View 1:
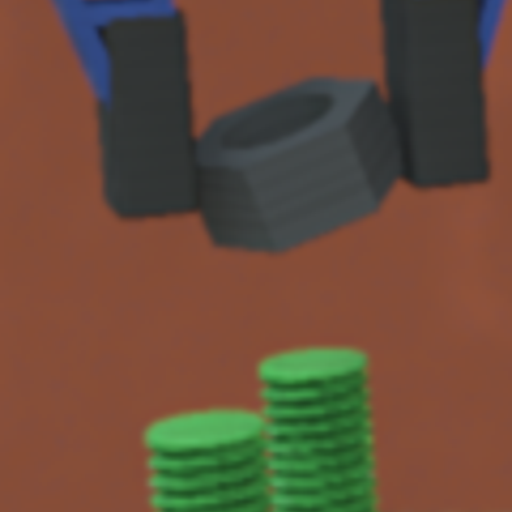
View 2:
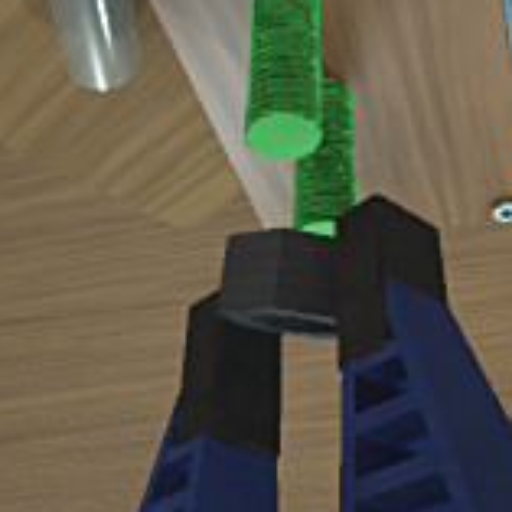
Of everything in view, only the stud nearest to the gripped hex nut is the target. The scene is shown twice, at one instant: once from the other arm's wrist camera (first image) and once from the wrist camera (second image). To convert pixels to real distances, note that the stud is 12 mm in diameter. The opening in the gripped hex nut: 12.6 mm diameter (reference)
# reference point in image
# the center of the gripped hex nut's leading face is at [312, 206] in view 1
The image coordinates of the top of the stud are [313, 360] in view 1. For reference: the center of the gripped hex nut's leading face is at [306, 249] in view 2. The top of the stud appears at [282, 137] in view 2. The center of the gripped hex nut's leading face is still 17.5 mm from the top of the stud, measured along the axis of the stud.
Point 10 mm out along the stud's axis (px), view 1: [307, 269]
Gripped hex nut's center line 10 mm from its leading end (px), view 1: [278, 122]
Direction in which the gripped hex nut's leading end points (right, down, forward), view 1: [0.30, 0.88, 0.36]
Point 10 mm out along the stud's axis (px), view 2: [281, 192]
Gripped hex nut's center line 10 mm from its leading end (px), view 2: [297, 323]
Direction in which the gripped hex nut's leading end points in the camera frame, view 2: [0.12, -0.89, 0.44]
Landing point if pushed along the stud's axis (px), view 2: [306, 150]
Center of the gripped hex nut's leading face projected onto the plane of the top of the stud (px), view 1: [324, 368]

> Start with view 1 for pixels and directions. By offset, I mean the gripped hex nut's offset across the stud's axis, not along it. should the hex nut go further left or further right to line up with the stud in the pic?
further left

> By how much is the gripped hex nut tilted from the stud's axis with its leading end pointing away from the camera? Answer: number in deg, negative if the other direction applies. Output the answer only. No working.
+11.6

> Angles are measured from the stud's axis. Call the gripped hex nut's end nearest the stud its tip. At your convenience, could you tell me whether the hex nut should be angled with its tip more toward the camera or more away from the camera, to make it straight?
Toward

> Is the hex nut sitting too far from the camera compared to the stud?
No

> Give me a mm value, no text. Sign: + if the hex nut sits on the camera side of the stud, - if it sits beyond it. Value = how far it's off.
4.5

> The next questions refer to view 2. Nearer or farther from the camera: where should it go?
nearer
